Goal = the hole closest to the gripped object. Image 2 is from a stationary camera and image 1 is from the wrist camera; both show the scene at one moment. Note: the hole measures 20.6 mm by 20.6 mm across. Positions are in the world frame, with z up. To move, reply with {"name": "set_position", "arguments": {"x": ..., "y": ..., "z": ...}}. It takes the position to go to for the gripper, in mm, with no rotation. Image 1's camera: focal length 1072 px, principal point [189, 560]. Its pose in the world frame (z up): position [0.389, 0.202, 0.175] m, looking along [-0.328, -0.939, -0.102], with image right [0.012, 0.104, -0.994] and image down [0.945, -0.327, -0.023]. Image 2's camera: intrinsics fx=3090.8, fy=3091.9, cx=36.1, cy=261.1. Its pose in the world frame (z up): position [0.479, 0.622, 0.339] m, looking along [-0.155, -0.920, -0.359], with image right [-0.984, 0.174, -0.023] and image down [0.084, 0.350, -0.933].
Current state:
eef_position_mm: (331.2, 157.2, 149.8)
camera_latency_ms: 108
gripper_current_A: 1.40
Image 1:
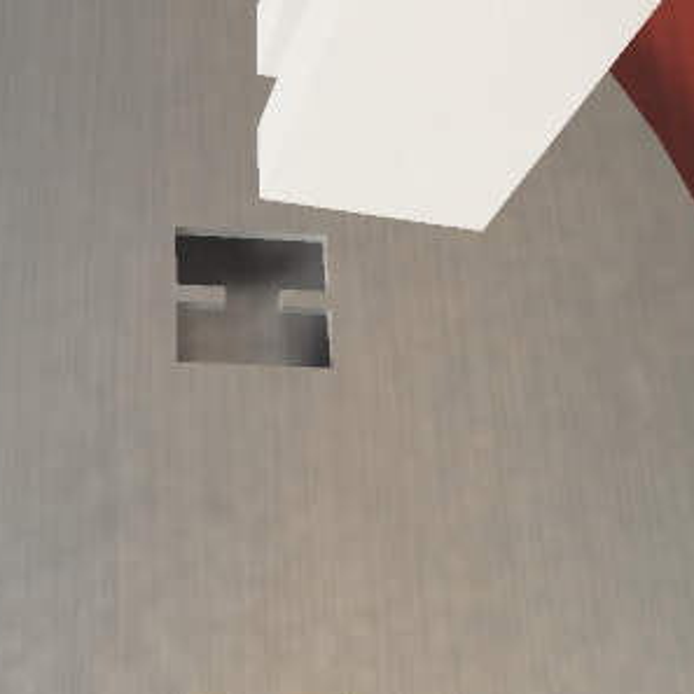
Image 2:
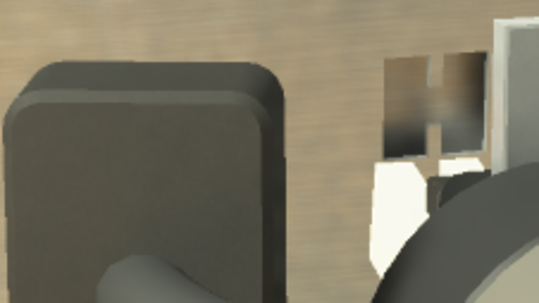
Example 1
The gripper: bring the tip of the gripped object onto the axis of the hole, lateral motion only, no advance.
{"name": "set_position", "arguments": {"x": 312.4, "y": 157.2, "z": 149.5}}
